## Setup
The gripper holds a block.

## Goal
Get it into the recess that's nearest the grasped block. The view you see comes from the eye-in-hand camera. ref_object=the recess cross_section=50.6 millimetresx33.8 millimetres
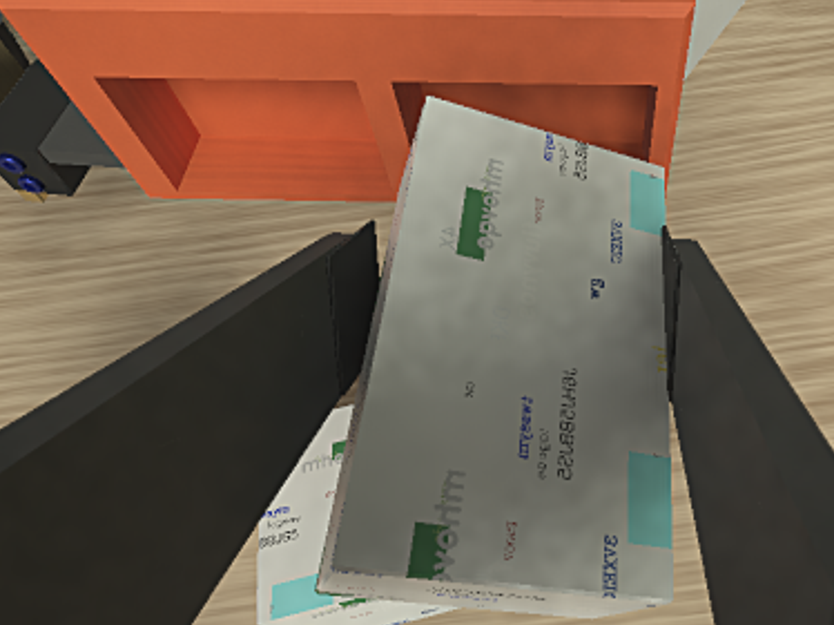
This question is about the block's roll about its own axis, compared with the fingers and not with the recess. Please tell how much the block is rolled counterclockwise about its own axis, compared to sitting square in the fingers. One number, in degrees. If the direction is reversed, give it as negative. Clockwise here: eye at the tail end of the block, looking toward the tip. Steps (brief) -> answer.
Across its tip, its midline runs from (414, 145) to (629, 205)
Square in the fingers, that would run from (415, 173) to (640, 180)
So it's rolled about 22° clockwise
Final answer: -22

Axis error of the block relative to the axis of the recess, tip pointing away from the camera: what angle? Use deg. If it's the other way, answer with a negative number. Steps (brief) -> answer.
Tip at (527, 176)
50 mm back along its center line: (502, 422)
If it were straight, that would be at (507, 418)
The difference has a component of 4.7 px farther from the camera
At about 2.35 px/mm, that's 4.7 / 2.35 = 2.0 mm
Its tail end leans asin(2.0 / 50) = 2° that way, so its tip points closer to the camera
Final answer: -2

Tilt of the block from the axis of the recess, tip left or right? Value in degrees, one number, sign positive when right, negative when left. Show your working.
Tip at (527, 176)
50 mm back along its center line: (502, 422)
If it were straight, that would be at (507, 418)
The difference has a component of 3.9 px left
At about 6.31 px/mm, that's 3.9 / 6.31 = 0.6 mm
Its tail end leans asin(0.6 / 50) = 1° that way, so its tip points right
Final answer: +1

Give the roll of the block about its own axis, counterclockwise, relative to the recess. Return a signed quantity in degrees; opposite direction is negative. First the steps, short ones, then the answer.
Across its tip, its midline runs from (414, 145) to (629, 205)
Matched to the recess, that would run from (415, 173) to (640, 180)
So it's rolled about 22° clockwise
Final answer: -22

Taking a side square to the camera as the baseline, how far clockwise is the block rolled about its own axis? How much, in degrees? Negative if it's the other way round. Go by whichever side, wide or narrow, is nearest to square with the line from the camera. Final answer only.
+15

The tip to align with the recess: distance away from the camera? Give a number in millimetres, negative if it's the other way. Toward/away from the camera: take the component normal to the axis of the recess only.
+4.3

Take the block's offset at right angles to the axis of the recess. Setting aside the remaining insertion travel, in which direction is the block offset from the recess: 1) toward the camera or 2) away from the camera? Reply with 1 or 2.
1

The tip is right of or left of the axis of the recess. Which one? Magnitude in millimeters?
0.1 mm right

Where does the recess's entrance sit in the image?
(529, 146)

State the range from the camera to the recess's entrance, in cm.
15.3 cm

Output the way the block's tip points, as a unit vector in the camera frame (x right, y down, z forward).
[0.04, -0.87, 0.50]

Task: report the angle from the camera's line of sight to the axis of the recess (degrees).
47

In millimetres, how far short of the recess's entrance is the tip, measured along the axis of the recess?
12.1 mm

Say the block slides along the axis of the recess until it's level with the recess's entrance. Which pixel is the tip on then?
(531, 131)
